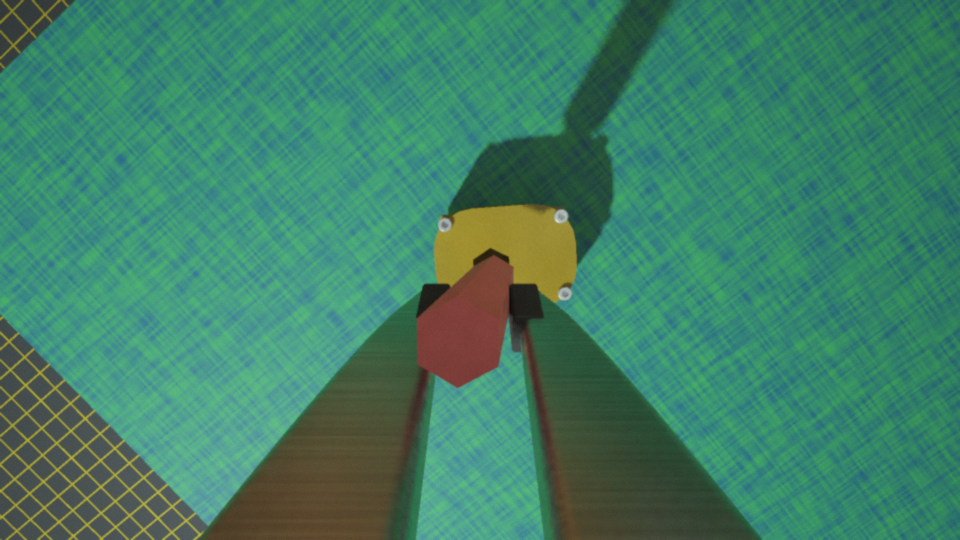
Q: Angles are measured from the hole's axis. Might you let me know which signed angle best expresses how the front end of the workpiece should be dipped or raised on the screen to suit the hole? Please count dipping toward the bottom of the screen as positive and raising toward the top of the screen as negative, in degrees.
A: -2°
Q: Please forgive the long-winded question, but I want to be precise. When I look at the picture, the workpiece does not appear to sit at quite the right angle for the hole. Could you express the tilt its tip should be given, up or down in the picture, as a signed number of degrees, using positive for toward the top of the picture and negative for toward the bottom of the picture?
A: +2°
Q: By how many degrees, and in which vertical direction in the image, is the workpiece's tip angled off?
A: 2° down
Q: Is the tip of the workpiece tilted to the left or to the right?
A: The tip is tilted to the right.
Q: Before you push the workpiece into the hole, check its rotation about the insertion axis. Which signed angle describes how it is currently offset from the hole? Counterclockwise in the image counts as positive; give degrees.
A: -4°
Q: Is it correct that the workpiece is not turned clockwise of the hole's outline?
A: No
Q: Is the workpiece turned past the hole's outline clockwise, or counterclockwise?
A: clockwise
